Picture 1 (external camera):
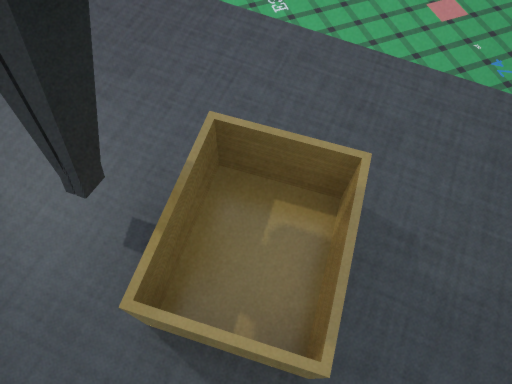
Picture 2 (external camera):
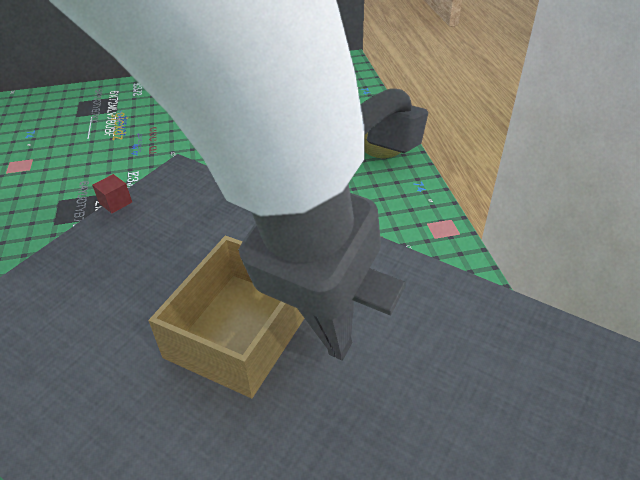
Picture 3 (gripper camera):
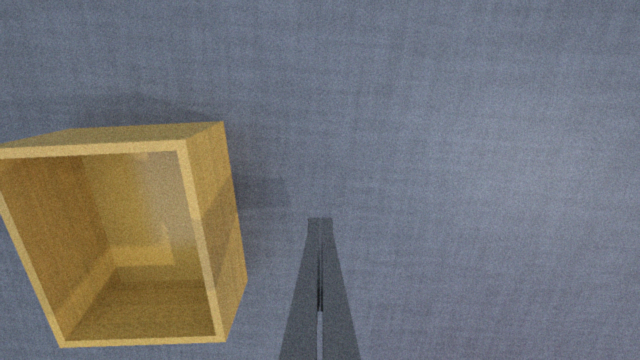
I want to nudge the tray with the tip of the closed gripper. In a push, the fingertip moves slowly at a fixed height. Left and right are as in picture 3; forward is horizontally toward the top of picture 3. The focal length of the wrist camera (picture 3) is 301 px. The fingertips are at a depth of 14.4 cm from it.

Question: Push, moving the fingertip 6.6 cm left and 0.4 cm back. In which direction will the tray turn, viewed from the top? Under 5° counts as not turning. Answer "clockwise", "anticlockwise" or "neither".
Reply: neither

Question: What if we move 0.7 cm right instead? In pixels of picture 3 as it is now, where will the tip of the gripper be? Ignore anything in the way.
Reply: (334, 229)

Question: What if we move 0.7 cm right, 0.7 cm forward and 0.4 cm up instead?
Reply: (335, 220)

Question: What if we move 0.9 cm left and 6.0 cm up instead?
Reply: (289, 330)

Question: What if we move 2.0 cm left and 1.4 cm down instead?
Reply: (282, 216)

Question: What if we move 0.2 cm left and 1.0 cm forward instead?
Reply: (315, 211)
